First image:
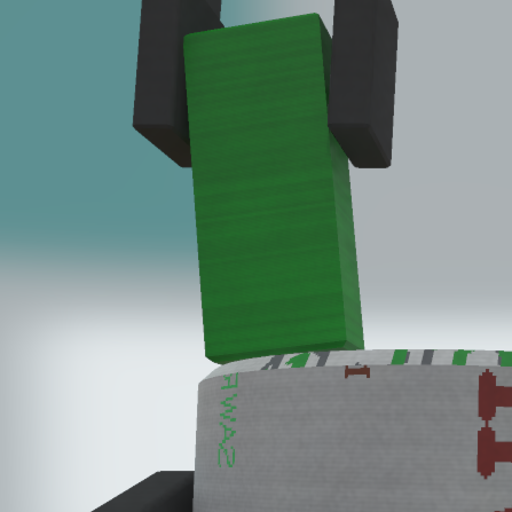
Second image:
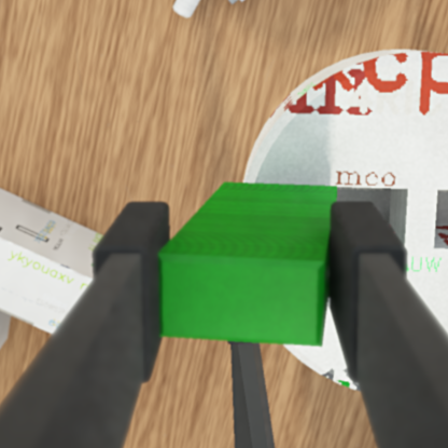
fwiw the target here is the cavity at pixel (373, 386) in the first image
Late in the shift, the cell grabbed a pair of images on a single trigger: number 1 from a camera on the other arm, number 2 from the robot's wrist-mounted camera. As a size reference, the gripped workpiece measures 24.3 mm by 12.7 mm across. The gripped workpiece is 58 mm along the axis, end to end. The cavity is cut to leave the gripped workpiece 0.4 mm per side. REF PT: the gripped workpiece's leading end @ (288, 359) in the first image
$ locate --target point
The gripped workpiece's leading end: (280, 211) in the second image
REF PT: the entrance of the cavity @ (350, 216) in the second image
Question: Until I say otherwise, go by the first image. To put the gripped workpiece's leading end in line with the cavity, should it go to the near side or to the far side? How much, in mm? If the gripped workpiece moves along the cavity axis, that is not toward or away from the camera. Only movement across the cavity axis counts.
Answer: Near side, 6.3 mm

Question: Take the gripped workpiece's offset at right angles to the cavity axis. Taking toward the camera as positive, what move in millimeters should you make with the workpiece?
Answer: 6.3 mm

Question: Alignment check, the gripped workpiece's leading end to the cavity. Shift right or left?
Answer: Right

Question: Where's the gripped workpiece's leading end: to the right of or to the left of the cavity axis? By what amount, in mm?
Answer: Left, 14.5 mm

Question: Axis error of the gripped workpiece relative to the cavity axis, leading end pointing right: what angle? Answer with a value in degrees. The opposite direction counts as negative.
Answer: 6

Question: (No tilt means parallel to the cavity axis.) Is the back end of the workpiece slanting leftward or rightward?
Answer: It slants leftward.

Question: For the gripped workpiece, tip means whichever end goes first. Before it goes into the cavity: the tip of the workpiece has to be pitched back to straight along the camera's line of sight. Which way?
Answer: Away from the lens

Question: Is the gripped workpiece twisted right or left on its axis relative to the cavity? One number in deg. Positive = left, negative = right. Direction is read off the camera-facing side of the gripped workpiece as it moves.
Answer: -1

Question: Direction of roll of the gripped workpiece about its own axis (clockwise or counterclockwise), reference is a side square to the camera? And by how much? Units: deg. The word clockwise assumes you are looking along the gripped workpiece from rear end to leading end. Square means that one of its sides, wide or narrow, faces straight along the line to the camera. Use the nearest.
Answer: Clockwise, 18°
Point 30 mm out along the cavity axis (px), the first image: (378, 211)
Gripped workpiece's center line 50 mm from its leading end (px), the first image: (266, 82)
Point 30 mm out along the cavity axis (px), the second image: (366, 254)
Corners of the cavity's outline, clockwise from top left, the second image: (294, 185), (408, 188), (404, 247), (292, 244)
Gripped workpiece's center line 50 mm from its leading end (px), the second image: (246, 284)
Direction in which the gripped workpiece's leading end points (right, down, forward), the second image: [0.14, -0.17, 0.98]
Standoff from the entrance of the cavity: 4.9 mm
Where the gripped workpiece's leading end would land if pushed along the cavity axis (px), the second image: (279, 207)
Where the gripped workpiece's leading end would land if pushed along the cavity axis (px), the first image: (287, 387)

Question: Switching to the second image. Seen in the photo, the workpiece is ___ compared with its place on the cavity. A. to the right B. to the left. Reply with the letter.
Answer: B

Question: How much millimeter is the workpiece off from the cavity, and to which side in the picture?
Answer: 15.7 mm to the left
